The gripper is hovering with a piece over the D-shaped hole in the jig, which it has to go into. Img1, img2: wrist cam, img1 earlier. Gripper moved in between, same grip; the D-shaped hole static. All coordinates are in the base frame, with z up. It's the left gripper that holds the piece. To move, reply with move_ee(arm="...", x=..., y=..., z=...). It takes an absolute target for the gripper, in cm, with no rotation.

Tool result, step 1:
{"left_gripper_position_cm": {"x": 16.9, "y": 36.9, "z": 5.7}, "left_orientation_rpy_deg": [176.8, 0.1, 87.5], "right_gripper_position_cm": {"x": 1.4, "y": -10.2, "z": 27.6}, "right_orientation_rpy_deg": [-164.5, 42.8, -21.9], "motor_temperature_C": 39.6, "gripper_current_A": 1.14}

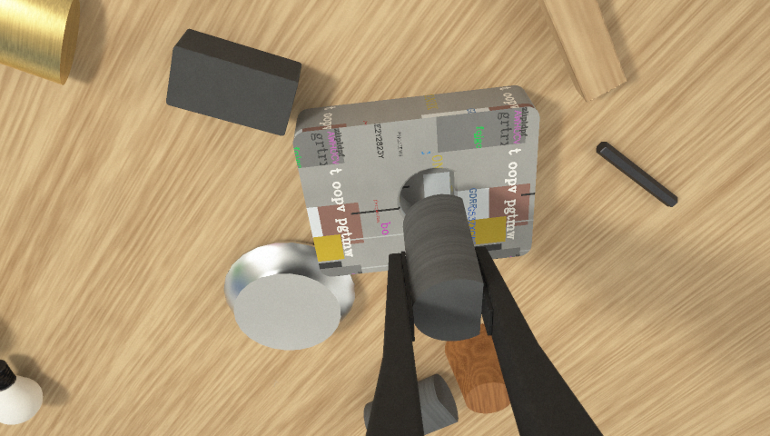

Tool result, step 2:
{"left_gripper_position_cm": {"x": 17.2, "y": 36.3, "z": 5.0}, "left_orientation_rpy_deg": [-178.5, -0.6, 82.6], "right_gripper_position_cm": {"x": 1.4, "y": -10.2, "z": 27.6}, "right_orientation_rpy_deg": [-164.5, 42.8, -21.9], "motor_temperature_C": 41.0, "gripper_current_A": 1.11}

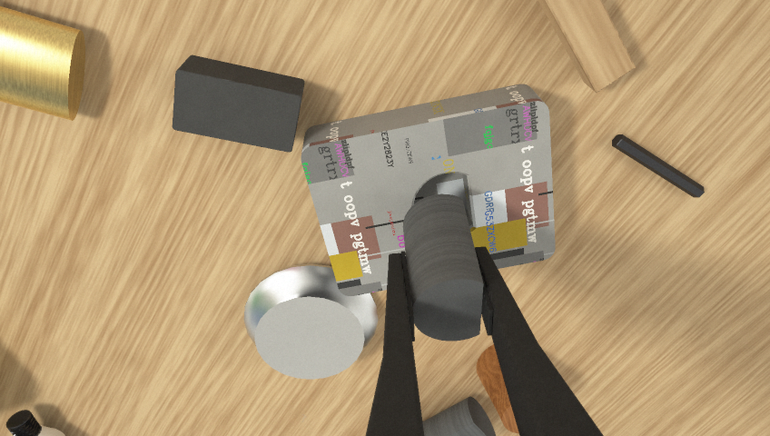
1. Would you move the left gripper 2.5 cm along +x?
move_ee(arm="left", x=19.7, y=36.3, z=5.0)
